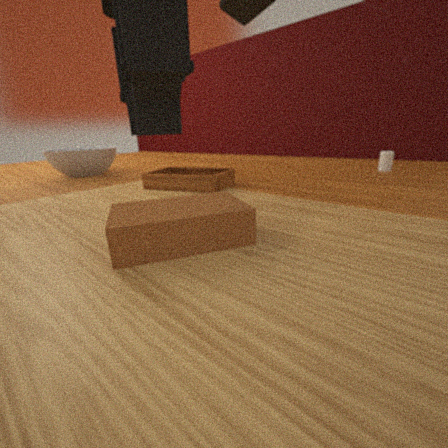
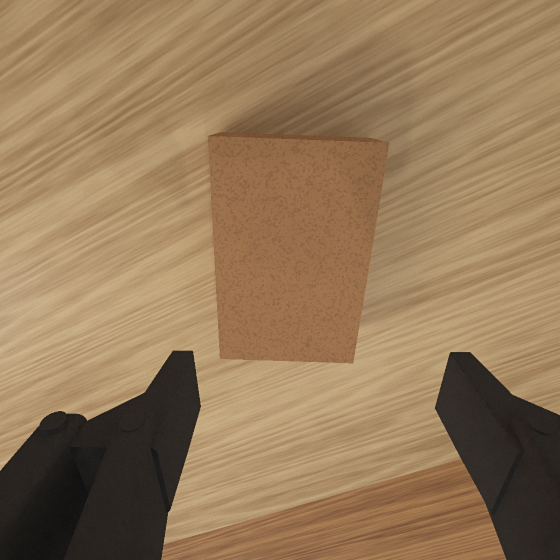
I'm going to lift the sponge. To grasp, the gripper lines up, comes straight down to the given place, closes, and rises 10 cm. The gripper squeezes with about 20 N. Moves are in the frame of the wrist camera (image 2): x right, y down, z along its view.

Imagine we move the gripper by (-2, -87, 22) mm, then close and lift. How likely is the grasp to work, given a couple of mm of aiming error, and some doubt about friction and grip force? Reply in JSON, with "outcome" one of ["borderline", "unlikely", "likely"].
{"outcome": "unlikely"}

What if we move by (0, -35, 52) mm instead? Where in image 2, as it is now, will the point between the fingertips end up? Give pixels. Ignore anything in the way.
(305, 262)

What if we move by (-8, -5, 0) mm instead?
(289, 362)

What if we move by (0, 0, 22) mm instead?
(311, 361)

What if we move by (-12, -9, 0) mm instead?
(273, 348)
